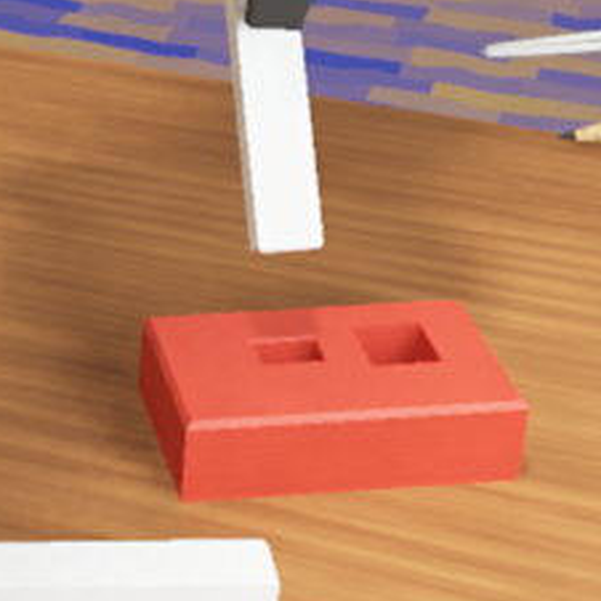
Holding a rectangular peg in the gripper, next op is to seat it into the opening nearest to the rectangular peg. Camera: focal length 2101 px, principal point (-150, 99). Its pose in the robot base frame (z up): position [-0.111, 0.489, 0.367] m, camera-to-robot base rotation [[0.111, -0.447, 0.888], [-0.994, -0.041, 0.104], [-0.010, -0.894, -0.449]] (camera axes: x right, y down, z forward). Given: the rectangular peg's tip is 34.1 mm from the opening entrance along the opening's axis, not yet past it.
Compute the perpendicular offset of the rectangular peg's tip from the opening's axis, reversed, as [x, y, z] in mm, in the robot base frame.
[0.6, -3.5, 0.0]

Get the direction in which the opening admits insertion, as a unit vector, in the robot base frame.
[0.00, 0.00, -1.00]

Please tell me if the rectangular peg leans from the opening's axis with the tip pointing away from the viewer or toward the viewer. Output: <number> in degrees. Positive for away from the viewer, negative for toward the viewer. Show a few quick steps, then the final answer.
If it were straight, the rectangular peg would be seen about 60° from end-on
It's seen about 92° from end-on
Its rear end leans 92 - 60 = 32° away from the viewer, so its tip points toward the viewer
Answer: -32

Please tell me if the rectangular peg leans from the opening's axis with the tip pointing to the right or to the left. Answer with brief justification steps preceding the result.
Tip at (286, 250)
50 mm back along its center line: (268, 75)
If it were straight, that would be at (301, 92)
The difference has a component of 35.9 px to the left
At about 3.65 px/mm, that's 35.9 / 3.65 = 9.8 mm
Its rear end leans asin(9.8 / 50) = 11° that way, so its tip points to the right
Answer: right

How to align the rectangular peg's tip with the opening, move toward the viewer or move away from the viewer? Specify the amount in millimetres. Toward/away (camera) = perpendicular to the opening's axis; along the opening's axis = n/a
1.0 mm away
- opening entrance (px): (288, 350)
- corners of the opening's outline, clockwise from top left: (251, 341), (314, 337), (326, 360), (262, 364)
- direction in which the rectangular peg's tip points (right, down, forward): [0.08, 0.99, -0.12]
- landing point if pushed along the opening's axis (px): (276, 351)
